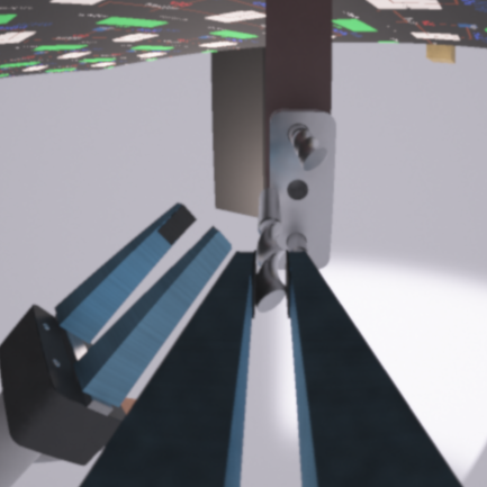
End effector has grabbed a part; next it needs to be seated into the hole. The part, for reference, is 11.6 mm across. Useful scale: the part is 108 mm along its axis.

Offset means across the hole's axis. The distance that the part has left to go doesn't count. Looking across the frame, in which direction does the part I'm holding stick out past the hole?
To the left.
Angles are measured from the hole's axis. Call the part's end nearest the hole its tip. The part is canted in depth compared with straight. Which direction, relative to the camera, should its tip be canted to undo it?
Away from the camera
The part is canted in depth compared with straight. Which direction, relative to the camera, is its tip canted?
Toward the camera
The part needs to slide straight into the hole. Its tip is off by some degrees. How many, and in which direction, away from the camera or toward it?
2 degrees, toward the camera.
